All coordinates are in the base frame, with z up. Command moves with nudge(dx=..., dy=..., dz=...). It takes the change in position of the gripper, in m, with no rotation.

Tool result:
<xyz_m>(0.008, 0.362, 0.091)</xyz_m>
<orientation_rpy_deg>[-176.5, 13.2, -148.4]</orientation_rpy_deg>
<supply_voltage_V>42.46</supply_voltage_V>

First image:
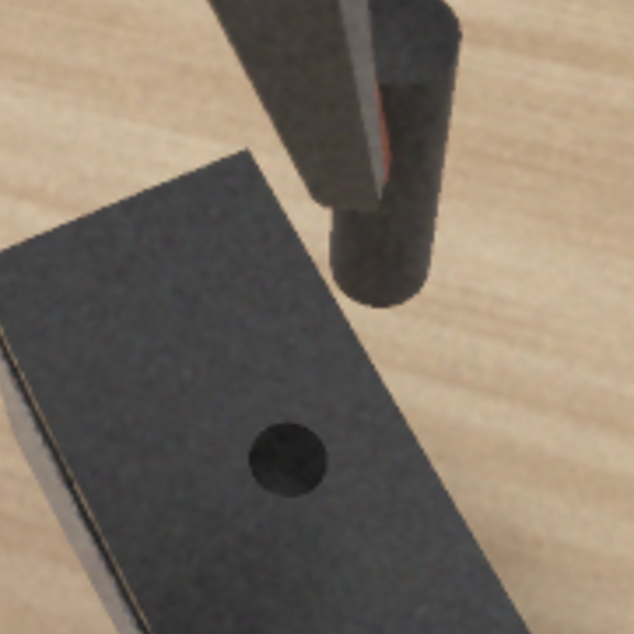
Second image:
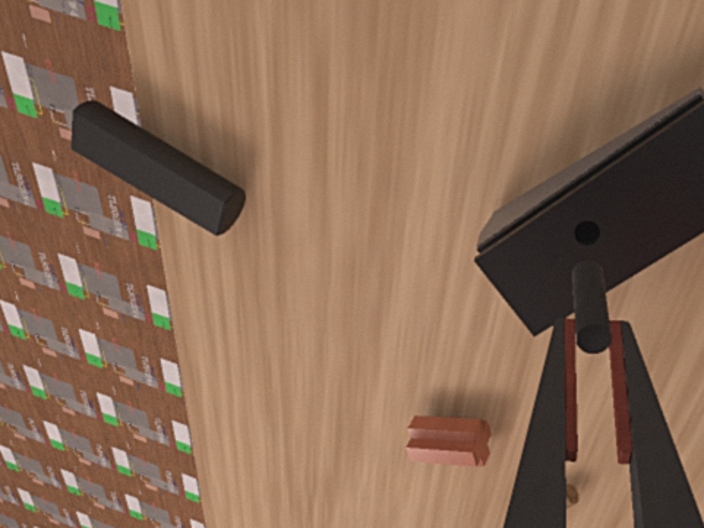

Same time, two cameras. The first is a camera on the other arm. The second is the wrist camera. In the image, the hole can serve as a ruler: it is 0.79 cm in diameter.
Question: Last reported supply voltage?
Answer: 42.46 V
